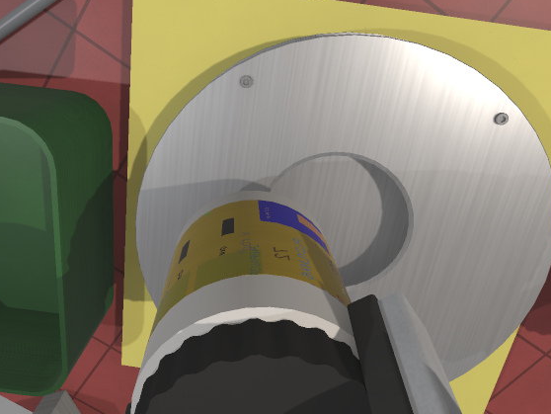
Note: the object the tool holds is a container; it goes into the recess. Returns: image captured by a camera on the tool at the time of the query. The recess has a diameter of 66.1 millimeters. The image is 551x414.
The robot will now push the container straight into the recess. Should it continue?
No. Tilt the container's tail end 6.0° left, pivoting on its leading end. Move the container 36 mm right and 7 mm closer to the camera. Then guide it straight in.

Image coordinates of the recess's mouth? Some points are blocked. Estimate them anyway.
(333,226)

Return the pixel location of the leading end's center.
(251,260)

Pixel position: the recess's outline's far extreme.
(333,289)

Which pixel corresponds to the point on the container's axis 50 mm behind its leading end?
(255,337)

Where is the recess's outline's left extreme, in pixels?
(260,227)

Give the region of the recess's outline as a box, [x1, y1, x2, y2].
[260, 156, 408, 289]

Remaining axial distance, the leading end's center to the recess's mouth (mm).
17 mm

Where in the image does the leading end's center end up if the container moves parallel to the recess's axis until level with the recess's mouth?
(254,241)

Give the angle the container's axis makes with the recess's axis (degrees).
6.2°

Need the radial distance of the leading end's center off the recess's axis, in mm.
37 mm
